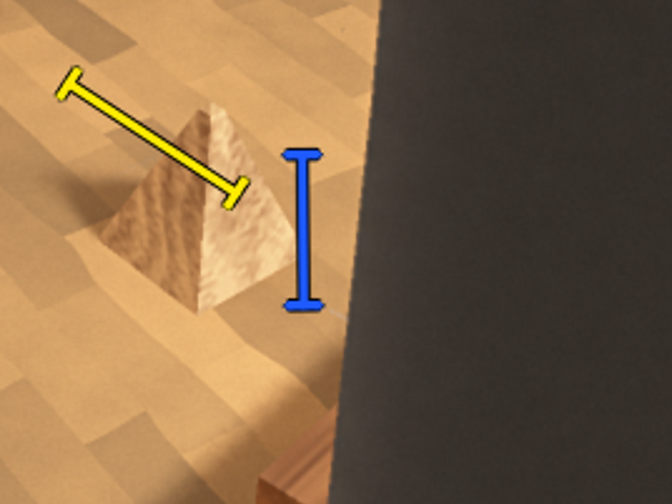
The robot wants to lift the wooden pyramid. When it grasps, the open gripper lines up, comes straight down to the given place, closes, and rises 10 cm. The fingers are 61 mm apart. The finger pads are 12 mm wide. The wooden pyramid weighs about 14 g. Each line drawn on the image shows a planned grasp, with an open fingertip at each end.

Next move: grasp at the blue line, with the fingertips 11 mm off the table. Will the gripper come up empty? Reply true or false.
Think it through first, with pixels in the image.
Open fingertips: (303, 305) and (302, 154)
Way in: clear.
The fingers overlap it by 3 mm from their tips.
They only catch its edge, so the first finger pushes it aside.
Answer: true
